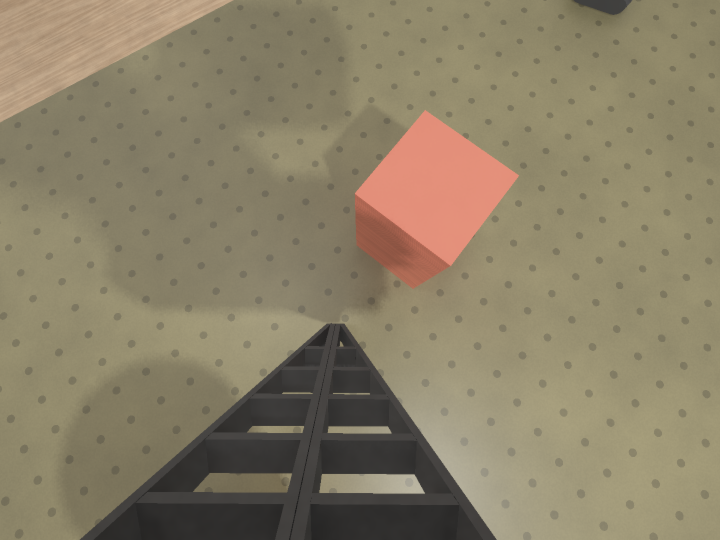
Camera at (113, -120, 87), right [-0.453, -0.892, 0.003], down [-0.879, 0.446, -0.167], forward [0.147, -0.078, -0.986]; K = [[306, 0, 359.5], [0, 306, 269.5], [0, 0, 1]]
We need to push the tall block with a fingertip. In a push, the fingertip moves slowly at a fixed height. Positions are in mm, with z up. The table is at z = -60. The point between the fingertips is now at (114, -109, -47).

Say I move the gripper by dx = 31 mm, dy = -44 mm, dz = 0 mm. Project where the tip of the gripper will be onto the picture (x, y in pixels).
(391, 224)

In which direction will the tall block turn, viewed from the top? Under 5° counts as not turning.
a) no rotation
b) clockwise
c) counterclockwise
b
